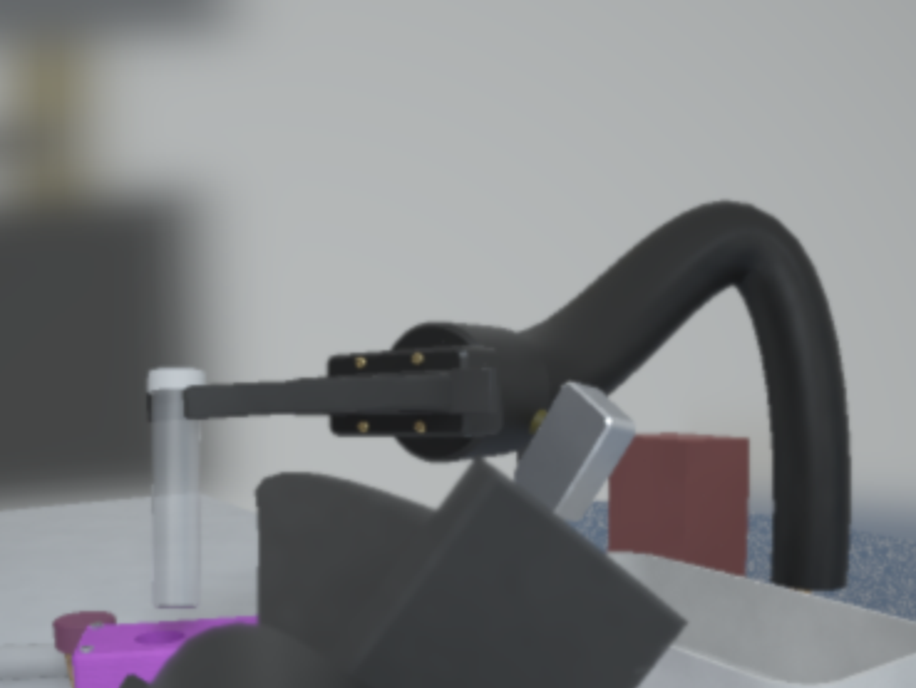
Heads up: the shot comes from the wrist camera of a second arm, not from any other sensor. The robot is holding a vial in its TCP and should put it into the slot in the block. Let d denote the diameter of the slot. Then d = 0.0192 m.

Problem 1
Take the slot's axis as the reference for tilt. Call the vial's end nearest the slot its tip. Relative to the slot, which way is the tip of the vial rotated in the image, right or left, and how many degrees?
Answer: Left, 4 degrees

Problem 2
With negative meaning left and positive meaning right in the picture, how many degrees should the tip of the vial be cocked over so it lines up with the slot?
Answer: 4°

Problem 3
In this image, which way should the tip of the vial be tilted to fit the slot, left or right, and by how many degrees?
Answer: Right, 4 degrees

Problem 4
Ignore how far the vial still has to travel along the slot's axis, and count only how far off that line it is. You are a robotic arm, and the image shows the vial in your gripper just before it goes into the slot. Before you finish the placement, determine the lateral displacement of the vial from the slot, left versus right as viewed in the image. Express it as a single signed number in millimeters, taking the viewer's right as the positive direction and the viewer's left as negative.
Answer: +7 mm

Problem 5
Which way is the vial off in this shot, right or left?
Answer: It's off to the right.

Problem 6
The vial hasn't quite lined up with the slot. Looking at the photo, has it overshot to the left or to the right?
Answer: It has overshot to the right.

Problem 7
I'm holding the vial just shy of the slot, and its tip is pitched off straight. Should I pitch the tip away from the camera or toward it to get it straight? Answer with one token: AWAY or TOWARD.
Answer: AWAY

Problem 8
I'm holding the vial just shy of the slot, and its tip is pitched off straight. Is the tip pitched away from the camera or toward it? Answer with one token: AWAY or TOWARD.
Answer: TOWARD
